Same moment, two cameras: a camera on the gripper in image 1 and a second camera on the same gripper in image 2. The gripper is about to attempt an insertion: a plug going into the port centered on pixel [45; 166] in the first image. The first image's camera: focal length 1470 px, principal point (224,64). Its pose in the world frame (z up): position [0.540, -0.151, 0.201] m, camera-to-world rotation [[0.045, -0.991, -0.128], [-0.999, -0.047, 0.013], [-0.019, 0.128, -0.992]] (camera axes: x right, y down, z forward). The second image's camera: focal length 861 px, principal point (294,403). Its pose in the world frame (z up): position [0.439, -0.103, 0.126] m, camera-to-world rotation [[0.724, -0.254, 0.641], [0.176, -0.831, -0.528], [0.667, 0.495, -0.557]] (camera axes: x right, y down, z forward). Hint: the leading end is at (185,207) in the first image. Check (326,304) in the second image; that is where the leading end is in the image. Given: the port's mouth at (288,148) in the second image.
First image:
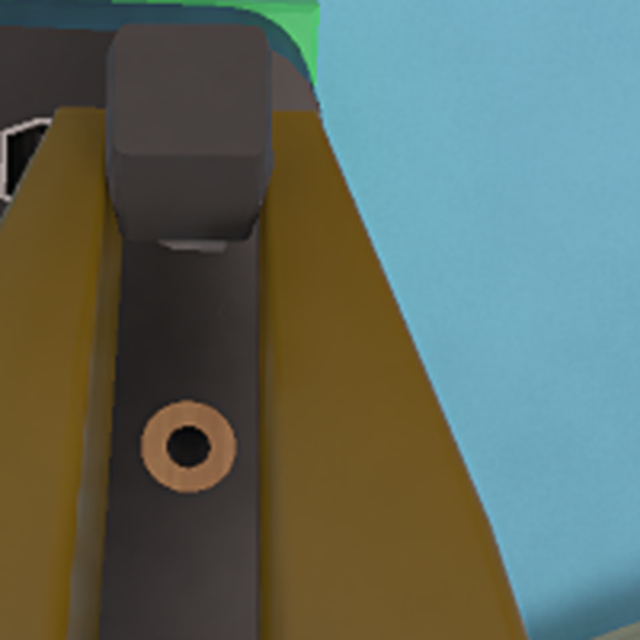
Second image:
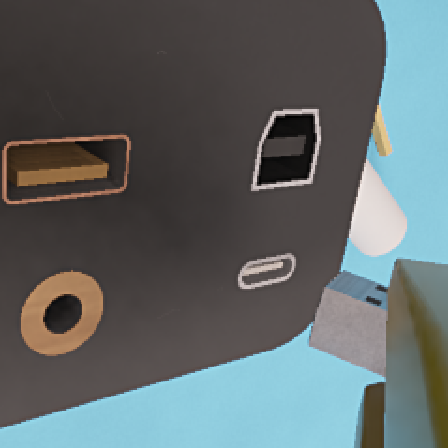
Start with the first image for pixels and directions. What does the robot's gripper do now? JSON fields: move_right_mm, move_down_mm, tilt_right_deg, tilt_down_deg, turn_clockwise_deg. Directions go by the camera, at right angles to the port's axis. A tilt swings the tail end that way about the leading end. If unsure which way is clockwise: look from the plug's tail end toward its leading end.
{"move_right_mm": -14.6, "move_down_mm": -1.6, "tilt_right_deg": -3, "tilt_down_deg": 23, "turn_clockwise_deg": 2}
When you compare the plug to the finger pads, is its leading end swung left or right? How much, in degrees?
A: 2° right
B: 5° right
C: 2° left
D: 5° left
C
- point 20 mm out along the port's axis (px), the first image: (13,211)
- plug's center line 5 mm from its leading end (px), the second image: (365,320)
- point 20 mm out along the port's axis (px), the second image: (417,212)
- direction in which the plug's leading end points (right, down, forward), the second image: [-0.89, -0.39, 0.25]
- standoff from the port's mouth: 11.4 mm
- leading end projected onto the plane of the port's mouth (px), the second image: (263,265)
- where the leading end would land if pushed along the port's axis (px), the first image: (190,182)
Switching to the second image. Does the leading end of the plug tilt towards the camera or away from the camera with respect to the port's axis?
towards
